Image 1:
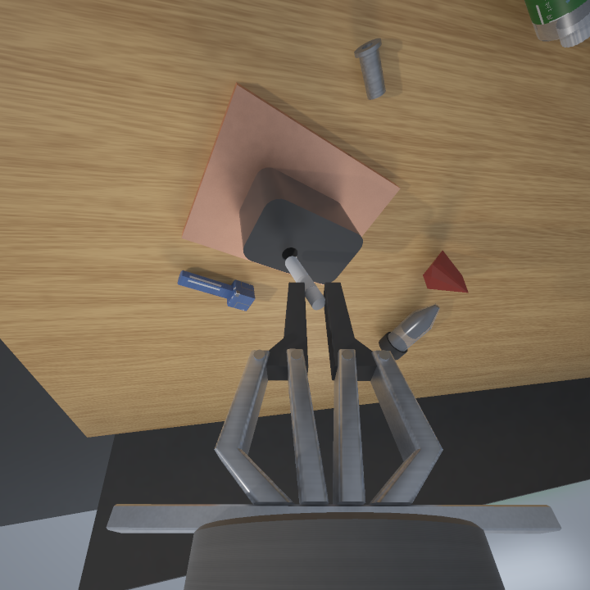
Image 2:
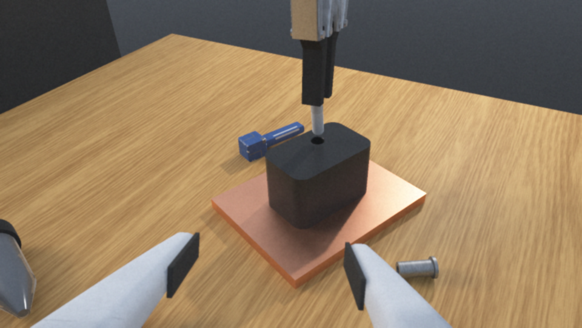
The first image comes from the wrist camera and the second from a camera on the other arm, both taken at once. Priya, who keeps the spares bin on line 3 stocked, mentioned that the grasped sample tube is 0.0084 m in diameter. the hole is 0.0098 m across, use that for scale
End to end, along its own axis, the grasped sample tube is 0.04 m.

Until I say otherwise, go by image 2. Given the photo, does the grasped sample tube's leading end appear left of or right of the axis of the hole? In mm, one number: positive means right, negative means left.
0.4
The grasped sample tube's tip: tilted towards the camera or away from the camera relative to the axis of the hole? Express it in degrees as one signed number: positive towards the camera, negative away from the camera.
-11
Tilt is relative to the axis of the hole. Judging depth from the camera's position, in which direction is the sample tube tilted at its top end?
Toward the camera's position
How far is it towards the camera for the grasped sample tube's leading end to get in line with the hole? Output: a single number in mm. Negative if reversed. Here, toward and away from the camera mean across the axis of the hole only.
0.8
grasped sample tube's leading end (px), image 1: (290, 261)
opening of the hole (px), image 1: (290, 254)
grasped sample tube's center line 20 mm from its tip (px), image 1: (304, 281)
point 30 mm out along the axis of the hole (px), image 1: (299, 286)
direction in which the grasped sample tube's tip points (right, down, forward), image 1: [-0.38, -0.65, 0.66]
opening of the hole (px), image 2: (317, 140)
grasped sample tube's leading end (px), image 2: (318, 131)
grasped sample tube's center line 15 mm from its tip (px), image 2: (317, 115)
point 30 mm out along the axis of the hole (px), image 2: (317, 103)
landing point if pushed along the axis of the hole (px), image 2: (318, 139)
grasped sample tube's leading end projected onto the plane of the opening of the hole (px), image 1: (288, 254)
